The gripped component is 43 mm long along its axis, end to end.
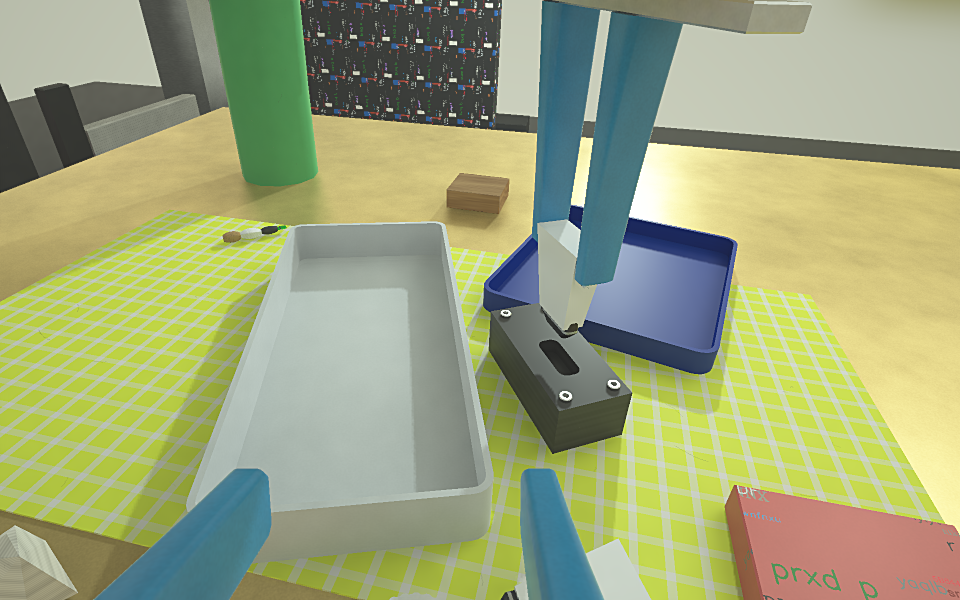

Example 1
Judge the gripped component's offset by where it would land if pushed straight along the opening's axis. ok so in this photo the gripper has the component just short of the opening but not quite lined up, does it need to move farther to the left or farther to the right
farther to the right
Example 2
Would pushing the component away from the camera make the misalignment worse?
Yes
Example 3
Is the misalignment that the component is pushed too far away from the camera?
Yes
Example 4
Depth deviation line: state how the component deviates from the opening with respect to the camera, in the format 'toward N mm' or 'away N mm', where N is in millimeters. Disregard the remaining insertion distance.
away 5 mm
